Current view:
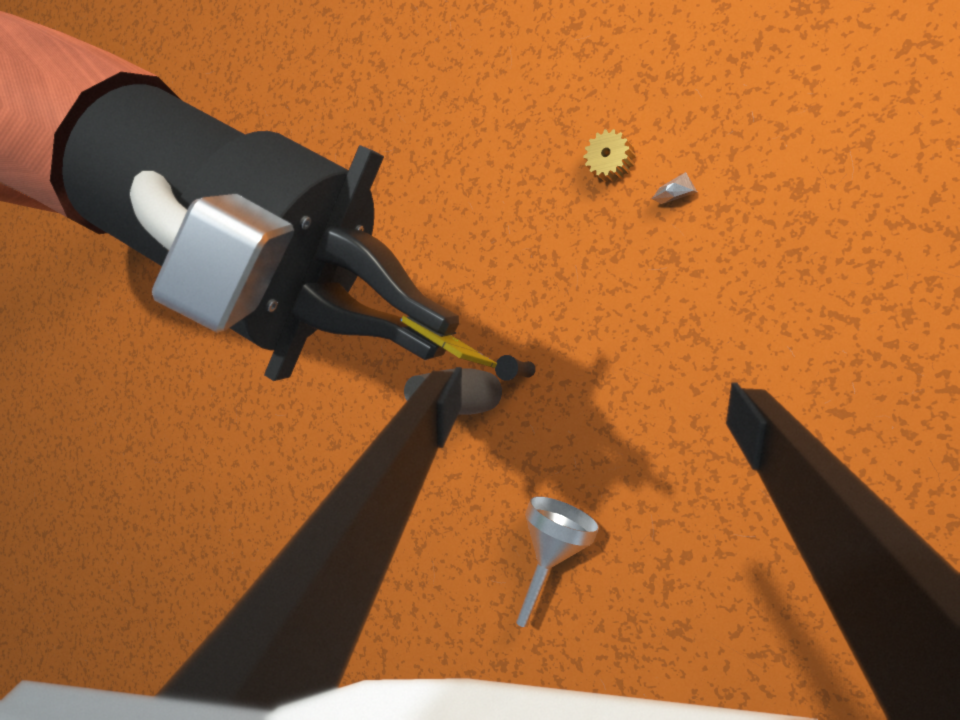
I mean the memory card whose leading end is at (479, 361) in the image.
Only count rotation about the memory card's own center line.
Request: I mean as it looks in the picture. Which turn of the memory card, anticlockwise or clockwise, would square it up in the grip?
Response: anticlockwise

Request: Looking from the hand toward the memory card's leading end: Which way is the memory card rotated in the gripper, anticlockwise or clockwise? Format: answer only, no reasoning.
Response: anticlockwise

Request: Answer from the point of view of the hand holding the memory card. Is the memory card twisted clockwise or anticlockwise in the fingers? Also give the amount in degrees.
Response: 6° anticlockwise

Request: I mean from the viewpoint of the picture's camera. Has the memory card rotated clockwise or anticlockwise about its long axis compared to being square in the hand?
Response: clockwise
